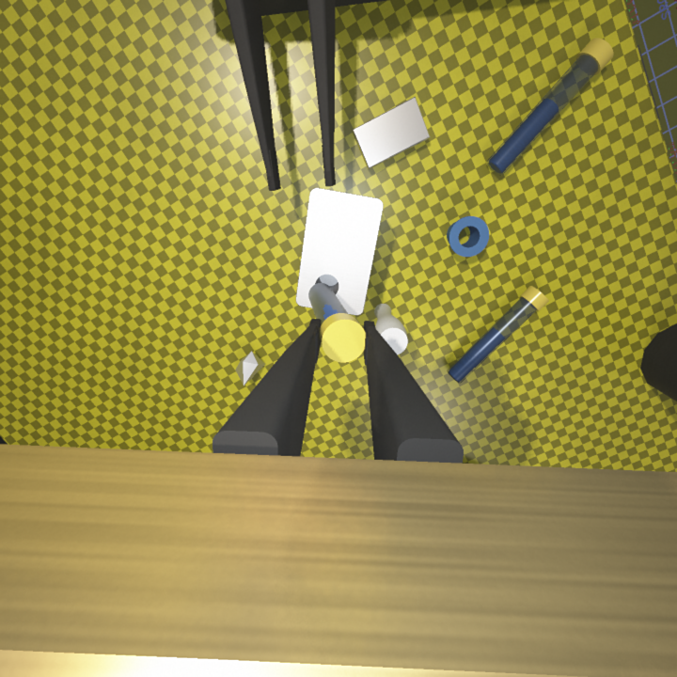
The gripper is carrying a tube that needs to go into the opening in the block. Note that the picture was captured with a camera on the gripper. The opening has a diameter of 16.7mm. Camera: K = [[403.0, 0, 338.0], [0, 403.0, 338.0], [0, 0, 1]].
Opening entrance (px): (326, 286)
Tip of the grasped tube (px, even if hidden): (320, 294)
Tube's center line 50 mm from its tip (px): (329, 313)
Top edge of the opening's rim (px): (326, 274)
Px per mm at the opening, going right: 1.4
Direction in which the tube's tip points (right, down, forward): [-0.14, -0.30, 0.94]
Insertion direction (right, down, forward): [0.02, -0.31, 0.95]
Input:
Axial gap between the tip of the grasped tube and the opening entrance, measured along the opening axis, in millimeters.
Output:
Unclear when looking along the axis: about 0 to 18 mm. A look from the side would help.
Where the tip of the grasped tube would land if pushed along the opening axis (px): (321, 290)
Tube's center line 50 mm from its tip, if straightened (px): (314, 314)
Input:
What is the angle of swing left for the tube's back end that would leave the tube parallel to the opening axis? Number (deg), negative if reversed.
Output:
+9
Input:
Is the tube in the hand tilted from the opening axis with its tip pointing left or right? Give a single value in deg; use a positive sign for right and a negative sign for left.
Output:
-9
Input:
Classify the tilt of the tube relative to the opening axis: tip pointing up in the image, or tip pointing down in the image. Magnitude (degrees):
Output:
0°
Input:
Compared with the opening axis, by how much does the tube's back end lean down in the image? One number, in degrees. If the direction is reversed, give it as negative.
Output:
0
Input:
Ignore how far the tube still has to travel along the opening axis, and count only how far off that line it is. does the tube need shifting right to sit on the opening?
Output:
yes
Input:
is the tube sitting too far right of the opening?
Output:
no
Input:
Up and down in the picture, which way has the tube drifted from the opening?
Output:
Down
